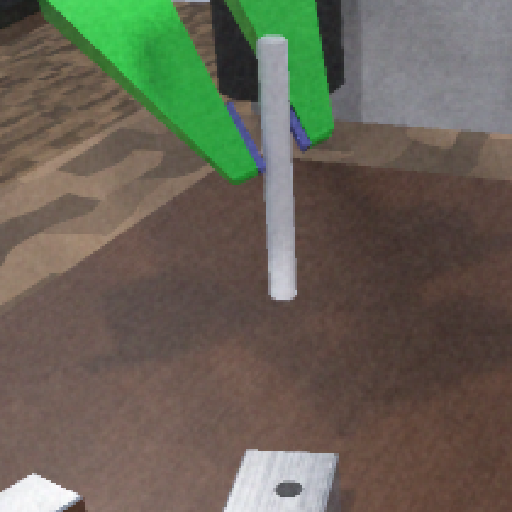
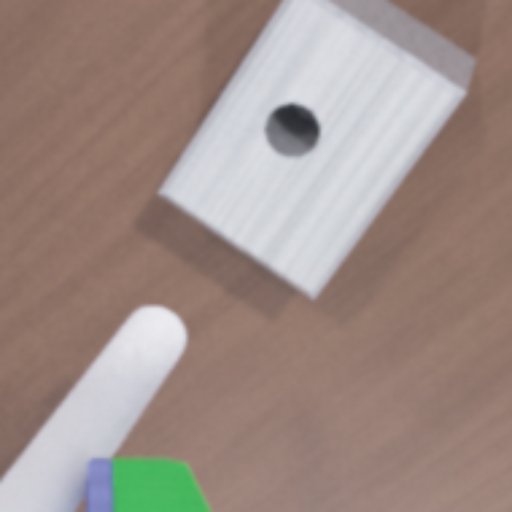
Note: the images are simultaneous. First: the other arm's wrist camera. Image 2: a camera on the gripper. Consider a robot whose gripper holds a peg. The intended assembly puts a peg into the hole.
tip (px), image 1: (283, 297)
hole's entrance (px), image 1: (288, 489)
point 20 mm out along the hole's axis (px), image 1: (283, 416)
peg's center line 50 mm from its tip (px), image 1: (273, 66)
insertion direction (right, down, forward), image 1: [0.03, 0.85, 0.52]
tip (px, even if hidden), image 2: (157, 332)
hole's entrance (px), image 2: (292, 130)
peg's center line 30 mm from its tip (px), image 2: (51, 478)
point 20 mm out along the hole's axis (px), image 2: (261, 172)
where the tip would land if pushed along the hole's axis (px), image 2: (245, 208)
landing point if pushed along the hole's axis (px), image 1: (294, 462)
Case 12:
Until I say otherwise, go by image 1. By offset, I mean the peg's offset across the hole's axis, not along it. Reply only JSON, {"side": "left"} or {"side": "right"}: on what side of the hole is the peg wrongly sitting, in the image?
{"side": "right"}
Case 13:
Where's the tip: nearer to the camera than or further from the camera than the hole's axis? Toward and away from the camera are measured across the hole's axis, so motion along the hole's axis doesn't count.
further
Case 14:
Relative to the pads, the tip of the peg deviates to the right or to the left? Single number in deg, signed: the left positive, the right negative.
21
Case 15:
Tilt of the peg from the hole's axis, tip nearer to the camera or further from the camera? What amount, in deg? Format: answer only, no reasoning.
nearer, 3°
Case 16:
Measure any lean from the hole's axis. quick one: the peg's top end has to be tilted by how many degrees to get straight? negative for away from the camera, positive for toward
+3°
